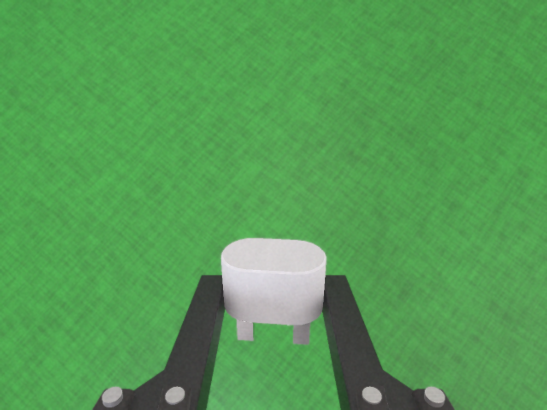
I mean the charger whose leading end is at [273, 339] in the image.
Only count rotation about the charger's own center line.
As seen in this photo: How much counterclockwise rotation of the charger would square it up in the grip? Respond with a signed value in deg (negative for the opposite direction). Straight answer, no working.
5.5

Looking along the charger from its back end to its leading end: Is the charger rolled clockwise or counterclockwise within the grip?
Clockwise

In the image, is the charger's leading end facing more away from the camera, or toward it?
Away
